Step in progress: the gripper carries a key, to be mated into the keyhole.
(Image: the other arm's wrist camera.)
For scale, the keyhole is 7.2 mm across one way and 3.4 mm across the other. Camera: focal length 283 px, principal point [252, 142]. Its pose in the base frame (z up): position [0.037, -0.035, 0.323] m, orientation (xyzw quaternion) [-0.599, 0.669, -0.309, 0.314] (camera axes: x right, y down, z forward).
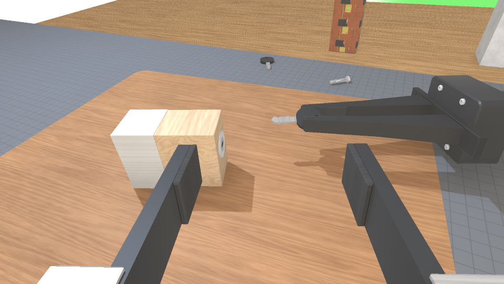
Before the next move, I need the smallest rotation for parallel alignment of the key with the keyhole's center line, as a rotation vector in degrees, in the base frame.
[1, 0, -4]
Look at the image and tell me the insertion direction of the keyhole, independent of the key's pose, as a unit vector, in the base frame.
[0.15, 0.99, 0.00]
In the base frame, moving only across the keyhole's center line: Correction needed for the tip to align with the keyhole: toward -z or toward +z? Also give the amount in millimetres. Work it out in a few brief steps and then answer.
Move toward the bottom of the picture ≈ 20.9 mm, along [-0.58, 0.09, -0.81]
Move away from the viewer ≈ -19.8 mm, along [0.80, -0.12, -0.59]
z: 20.9 × -0.81 + -19.8 × -0.59 = -5.2 mm
So: -z, 5.2 mm
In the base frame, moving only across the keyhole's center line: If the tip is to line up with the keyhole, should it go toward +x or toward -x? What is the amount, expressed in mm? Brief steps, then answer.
Move toward the bottom of the picture ≈ 20.9 mm, along [-0.58, 0.09, -0.81]
Move away from the viewer ≈ -19.8 mm, along [0.80, -0.12, -0.59]
x: 20.9 × -0.58 + -19.8 × 0.8 = -28.0 mm
So: -x, 28.0 mm
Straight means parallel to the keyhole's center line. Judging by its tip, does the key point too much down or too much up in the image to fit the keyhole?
down
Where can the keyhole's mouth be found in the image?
[222, 144]
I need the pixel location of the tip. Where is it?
[271, 120]
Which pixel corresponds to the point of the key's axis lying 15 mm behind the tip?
[288, 119]
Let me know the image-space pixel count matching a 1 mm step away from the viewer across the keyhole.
0.2
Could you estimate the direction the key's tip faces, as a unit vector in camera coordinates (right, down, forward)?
[-1.00, 0.05, 0.04]
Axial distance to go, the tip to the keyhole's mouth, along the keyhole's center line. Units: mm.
41.8 mm
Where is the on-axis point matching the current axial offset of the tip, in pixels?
[271, 144]
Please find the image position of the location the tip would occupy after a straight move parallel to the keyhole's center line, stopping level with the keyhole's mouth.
[226, 120]
